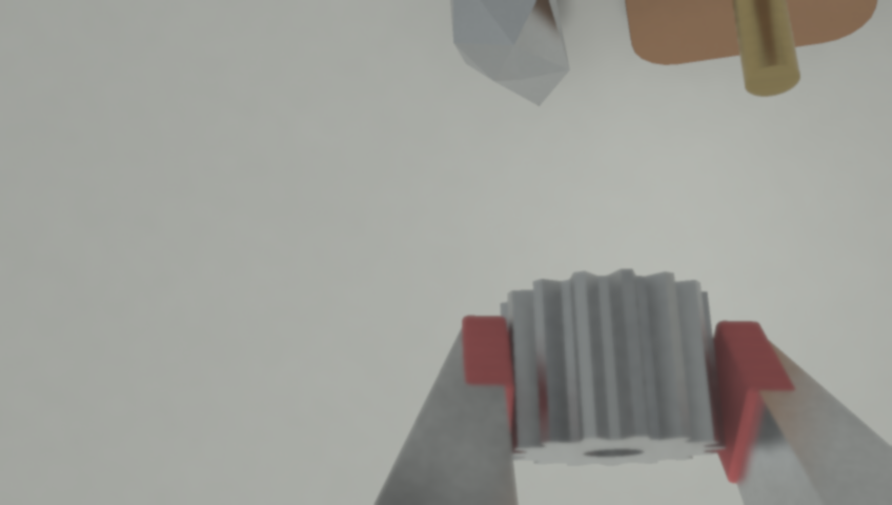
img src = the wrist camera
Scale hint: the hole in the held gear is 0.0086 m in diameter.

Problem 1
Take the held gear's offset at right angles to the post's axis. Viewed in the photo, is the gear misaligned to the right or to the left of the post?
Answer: Left

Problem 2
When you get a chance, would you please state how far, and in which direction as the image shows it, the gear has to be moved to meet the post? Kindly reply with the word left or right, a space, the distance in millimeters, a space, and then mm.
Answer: right 28.2 mm

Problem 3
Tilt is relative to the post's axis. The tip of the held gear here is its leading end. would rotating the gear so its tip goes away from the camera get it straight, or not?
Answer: yes

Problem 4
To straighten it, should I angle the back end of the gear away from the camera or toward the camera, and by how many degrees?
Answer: Toward the camera, 5.0 degrees

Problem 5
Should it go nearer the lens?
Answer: Yes

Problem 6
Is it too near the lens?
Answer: No

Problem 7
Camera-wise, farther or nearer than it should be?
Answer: Farther
